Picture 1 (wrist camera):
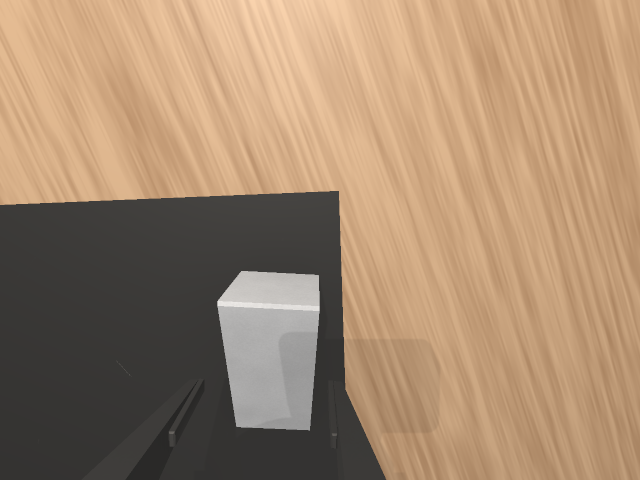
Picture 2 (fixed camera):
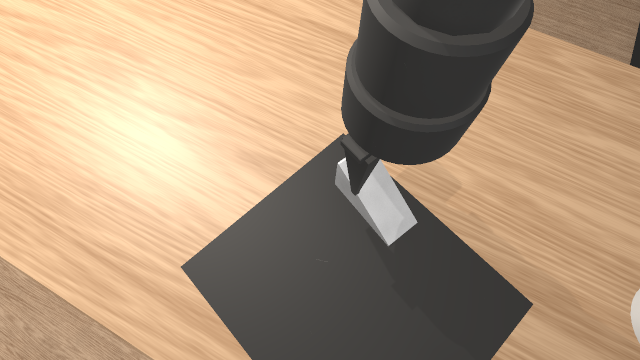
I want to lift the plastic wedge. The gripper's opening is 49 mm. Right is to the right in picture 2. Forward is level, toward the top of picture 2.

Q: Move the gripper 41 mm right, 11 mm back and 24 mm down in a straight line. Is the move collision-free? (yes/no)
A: yes
